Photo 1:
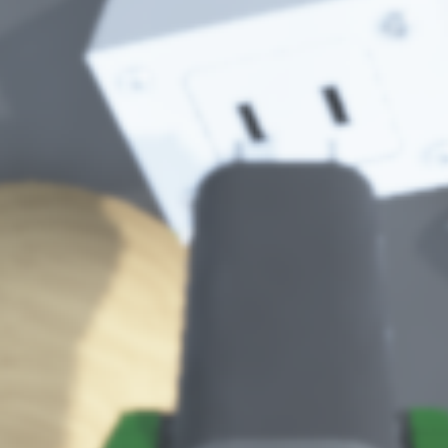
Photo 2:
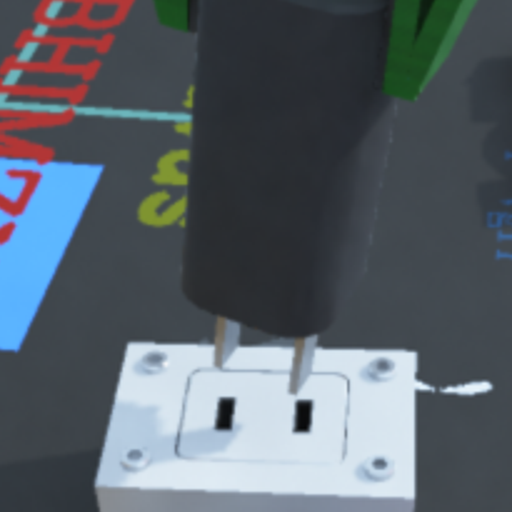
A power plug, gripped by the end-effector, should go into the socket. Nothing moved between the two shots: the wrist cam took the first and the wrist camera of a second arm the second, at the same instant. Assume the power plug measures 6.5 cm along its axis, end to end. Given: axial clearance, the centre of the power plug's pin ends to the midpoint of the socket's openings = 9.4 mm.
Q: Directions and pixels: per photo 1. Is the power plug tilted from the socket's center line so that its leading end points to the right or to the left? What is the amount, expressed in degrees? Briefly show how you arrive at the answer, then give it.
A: Leading end at (285, 156)
50 mm back along its center line: (285, 423)
If it were straight, that would be at (232, 443)
The difference has a component of 47.5 px to the right
At about 9.17 px/mm, that's 47.5 / 9.17 = 5.2 mm
Its back end leans asin(5.2 / 50) = 6° that way, so its leading end points to the left
So: 6 deg left

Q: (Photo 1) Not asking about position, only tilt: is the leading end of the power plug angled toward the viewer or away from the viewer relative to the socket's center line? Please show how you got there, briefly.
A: If it were straight, the power plug would be seen about 40° from end-on
It's seen about 35° from end-on
Its back end leans 40 - 35 = 5° toward the viewer, so its leading end points away from the viewer
So: away

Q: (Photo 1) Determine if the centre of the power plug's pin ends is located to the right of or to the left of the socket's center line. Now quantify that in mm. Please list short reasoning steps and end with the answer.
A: Leading end at (285, 156), socket at (292, 114)
Gap along the axis ≈ 9.4 mm
Pushed straight in, it lands at (292, 114)
Its miss has a component of 0.2 px to the left
Scale that way ≈ 7.07 px/mm
Offset = 0.2 / 7.07 = 0.0 mm
So: 0.0 mm

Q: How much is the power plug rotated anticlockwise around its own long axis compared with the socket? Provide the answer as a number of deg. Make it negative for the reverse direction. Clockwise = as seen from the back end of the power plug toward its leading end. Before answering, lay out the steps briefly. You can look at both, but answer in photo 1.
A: Across its leading end, its midline runs from (233, 156) to (337, 156)
Matched to the socket, that would run from (236, 170) to (334, 142)
So it's rolled about 19° clockwise
So: -19

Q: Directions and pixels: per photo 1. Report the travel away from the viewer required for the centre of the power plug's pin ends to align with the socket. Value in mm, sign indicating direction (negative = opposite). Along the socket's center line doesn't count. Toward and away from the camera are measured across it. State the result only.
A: 0.0
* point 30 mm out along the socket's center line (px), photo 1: (266, 260)
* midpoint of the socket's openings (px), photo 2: (264, 415)
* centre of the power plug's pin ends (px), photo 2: (262, 371)
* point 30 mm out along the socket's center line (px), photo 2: (257, 263)
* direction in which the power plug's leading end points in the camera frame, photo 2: [-0.11, 0.68, 0.73]
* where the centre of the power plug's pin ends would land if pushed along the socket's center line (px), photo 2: (264, 414)

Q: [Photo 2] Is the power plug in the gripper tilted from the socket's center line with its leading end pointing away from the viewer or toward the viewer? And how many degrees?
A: 1 deg toward
